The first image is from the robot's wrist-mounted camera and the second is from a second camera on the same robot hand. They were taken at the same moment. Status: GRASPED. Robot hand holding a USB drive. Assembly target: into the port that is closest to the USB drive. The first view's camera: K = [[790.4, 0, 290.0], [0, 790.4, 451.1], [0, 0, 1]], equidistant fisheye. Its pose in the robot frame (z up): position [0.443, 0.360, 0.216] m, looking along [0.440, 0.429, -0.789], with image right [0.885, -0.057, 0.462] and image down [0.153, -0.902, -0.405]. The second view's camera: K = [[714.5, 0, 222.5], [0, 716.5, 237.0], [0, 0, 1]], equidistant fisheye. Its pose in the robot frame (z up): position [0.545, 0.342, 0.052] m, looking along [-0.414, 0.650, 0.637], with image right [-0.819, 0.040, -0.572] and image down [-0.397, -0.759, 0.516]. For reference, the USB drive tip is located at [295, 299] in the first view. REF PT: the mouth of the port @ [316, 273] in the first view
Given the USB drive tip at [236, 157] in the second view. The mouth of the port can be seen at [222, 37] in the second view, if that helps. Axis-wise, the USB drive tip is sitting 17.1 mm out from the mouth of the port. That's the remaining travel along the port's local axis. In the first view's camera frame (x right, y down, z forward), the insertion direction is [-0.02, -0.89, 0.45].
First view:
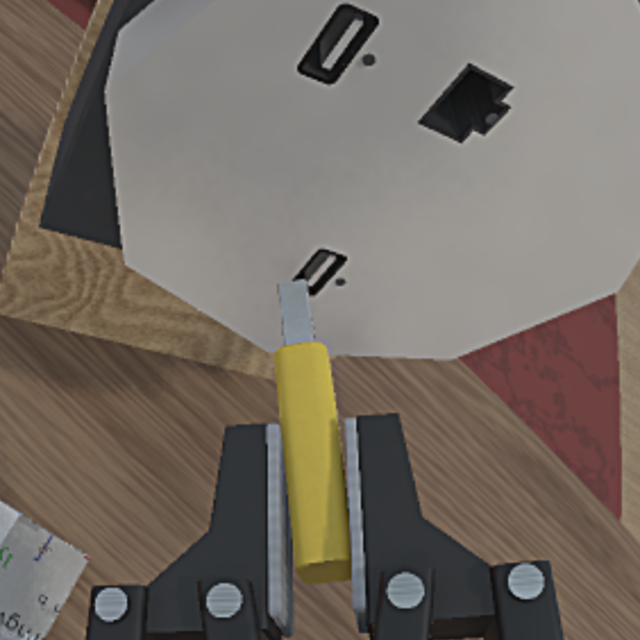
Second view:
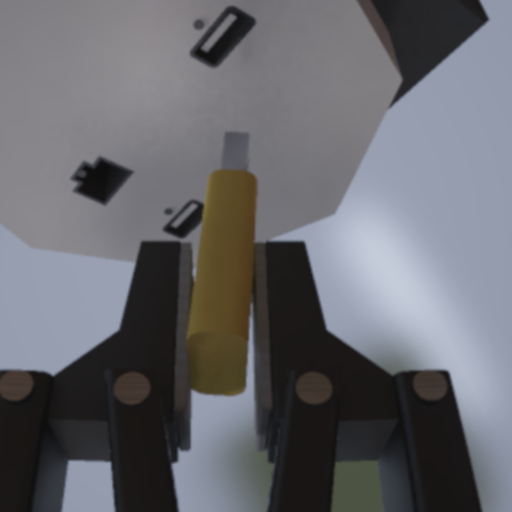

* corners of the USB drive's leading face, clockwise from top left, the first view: [277, 282], [305, 278], [312, 316], [286, 319]
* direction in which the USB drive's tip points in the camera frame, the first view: [-0.10, -0.93, 0.36]
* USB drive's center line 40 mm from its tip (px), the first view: [323, 536]
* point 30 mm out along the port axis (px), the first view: [323, 409]
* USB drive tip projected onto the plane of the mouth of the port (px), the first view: [293, 224]
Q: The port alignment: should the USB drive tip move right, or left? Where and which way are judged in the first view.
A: right
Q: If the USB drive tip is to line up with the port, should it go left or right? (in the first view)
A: right
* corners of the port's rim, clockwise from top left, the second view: [231, 8], [253, 21], [214, 65], [192, 53]
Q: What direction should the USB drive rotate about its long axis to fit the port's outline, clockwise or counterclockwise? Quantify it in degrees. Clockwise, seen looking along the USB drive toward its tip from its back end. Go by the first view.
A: clockwise, 35°
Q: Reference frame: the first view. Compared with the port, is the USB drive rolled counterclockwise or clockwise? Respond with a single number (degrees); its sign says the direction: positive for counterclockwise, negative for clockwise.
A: 35
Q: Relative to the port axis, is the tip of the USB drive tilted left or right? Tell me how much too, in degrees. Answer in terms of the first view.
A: left, 4°
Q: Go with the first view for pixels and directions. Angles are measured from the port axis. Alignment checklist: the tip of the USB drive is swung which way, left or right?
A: left
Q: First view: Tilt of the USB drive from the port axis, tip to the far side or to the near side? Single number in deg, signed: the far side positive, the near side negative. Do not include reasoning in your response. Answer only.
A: -6
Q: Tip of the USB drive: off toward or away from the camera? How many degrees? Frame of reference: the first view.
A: Toward, 6°
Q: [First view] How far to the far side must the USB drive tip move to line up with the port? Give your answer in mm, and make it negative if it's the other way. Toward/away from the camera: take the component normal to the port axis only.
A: 14.2
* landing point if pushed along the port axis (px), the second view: [235, 97]
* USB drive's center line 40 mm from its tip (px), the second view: [220, 334]
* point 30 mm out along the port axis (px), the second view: [221, 149]
